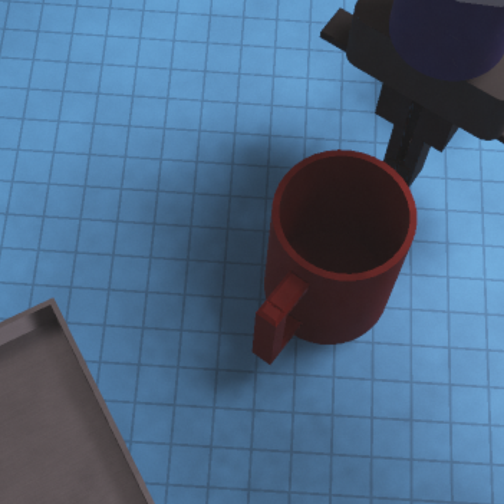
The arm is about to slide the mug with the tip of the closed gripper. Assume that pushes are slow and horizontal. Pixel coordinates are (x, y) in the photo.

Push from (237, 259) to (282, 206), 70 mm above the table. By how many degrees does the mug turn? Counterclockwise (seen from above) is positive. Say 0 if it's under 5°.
-27
